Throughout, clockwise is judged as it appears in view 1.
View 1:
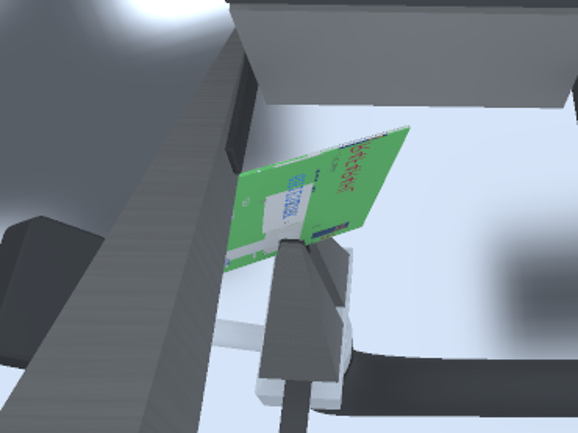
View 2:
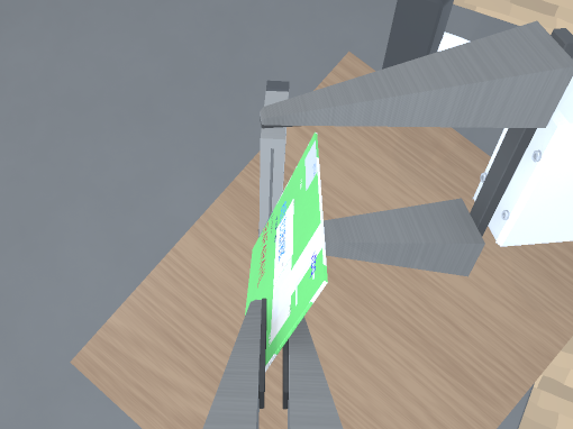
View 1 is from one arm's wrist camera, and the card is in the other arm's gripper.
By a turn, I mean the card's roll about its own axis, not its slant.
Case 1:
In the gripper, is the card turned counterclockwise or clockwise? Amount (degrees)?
25° counterclockwise
